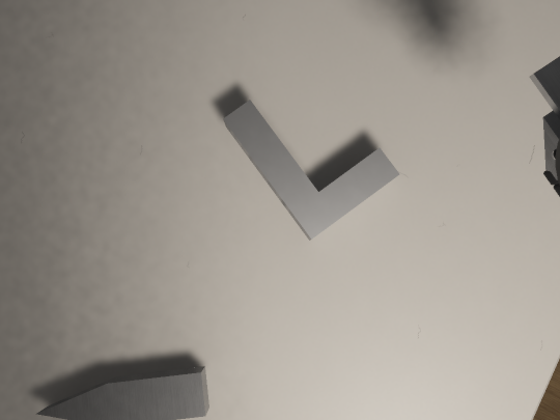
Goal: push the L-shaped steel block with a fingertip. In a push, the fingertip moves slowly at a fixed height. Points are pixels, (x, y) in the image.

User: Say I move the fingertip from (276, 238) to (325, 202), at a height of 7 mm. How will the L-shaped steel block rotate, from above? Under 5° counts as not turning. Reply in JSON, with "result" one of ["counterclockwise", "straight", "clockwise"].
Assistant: {"result": "counterclockwise"}
